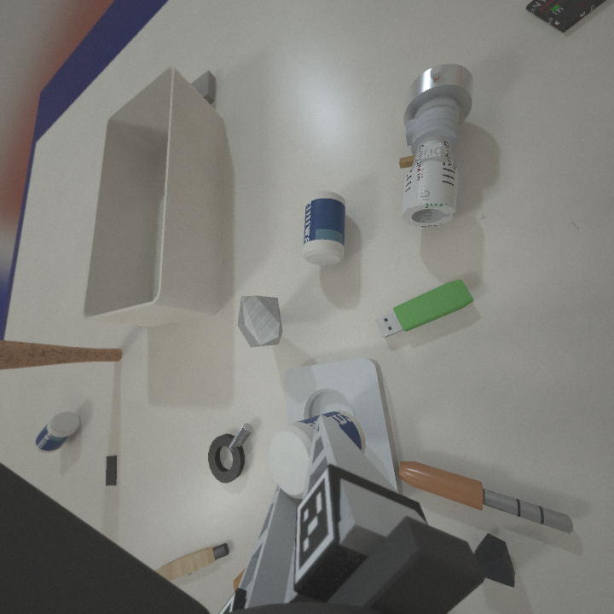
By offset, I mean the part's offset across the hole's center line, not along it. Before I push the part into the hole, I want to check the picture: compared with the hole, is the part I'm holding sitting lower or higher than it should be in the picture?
lower
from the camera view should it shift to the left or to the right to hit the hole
to the left
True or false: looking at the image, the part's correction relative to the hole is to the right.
False
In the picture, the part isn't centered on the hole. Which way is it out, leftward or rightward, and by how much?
Rightward, 13.2 mm
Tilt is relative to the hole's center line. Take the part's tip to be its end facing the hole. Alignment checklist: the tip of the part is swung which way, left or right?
right
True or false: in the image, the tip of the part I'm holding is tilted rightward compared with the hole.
True
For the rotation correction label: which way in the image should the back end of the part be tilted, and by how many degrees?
Right, 12°
